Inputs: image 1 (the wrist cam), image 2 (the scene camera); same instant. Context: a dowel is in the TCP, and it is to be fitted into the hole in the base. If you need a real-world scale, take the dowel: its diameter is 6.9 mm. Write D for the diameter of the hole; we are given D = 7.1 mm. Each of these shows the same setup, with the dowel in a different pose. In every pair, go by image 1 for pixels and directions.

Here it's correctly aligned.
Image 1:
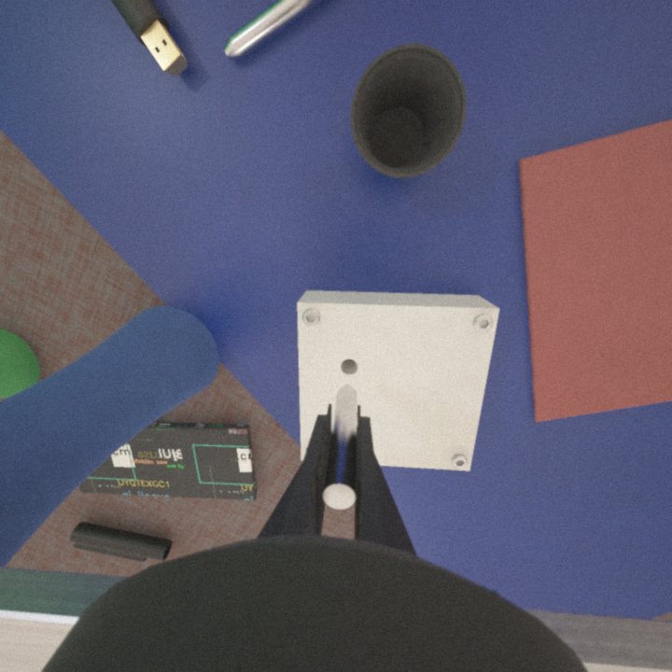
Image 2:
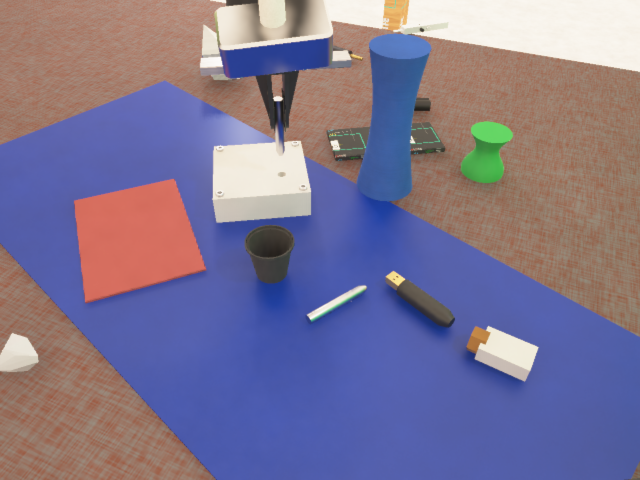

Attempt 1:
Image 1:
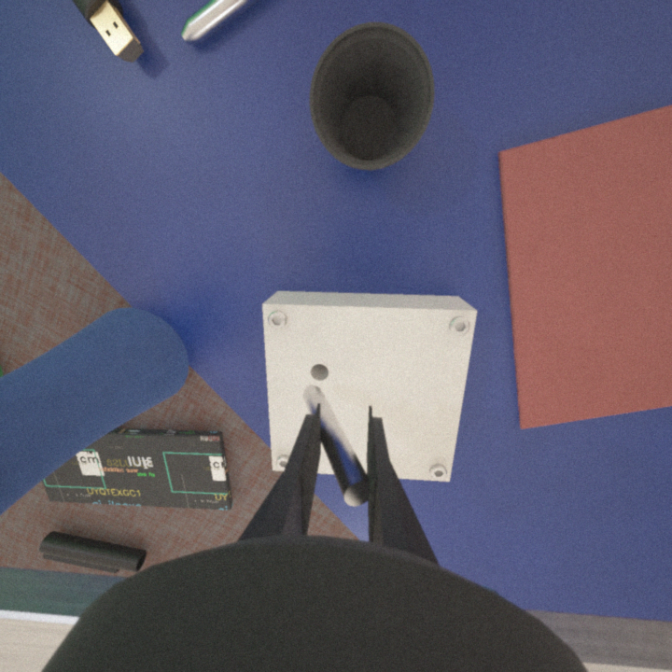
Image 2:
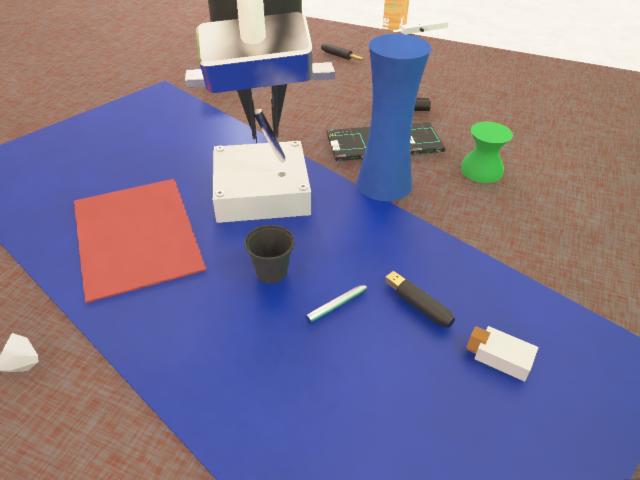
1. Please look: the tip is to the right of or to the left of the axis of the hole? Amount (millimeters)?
left, 1.7 mm
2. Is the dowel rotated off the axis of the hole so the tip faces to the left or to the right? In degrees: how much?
left, 20.6°
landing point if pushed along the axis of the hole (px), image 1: (314, 374)
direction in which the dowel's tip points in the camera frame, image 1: [-0.29, -0.33, 0.90]

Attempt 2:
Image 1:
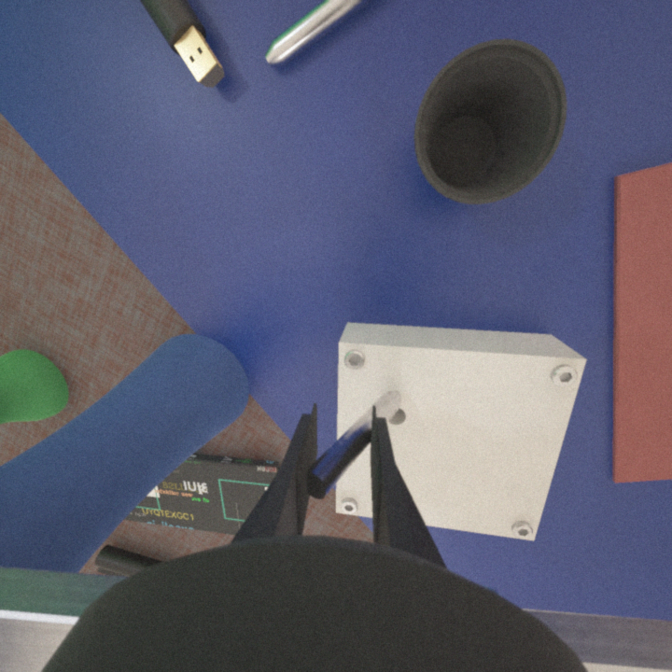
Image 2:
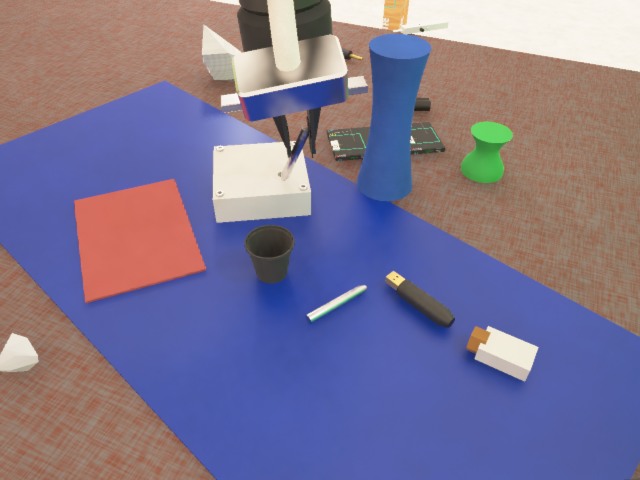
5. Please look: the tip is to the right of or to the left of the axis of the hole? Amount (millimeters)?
right, 0.4 mm
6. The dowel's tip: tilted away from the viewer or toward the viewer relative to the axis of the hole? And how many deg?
away, 2.5°
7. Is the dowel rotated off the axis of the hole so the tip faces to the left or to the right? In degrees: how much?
right, 23.1°
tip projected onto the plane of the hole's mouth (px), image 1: (396, 394)
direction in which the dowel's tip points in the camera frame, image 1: [0.53, -0.27, 0.80]

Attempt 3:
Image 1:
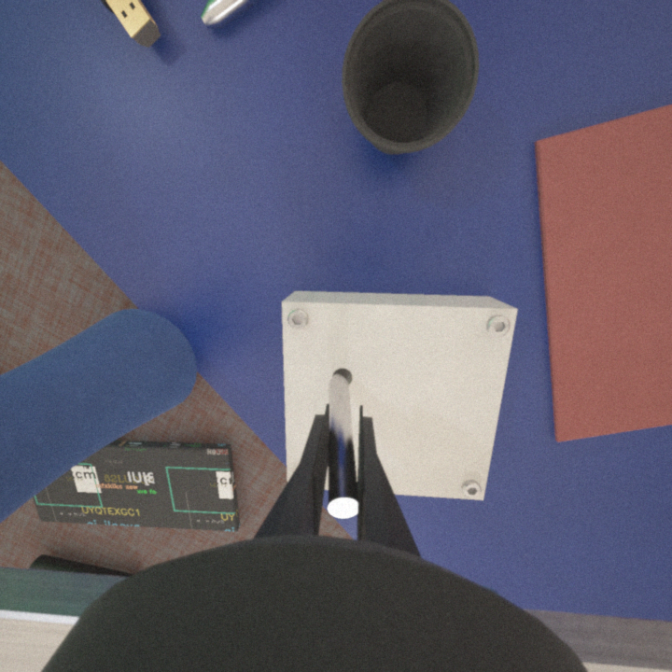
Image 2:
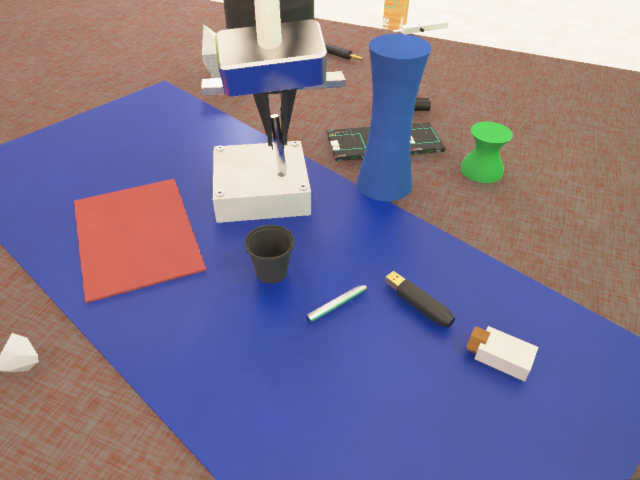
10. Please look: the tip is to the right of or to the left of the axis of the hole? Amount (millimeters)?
left, 1.5 mm
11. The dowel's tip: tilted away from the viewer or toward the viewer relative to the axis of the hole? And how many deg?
toward, 11.7°
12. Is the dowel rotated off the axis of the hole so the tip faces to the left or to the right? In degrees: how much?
left, 6.6°
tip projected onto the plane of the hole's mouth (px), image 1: (338, 377)
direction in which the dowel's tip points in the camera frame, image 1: [-0.02, -0.48, 0.88]
